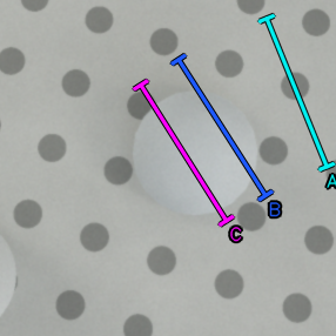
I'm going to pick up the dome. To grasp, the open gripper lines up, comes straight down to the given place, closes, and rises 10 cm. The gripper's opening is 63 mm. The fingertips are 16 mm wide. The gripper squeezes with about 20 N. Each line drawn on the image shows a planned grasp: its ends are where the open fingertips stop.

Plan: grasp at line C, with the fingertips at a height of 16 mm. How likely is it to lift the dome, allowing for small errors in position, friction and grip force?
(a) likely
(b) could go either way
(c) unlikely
c
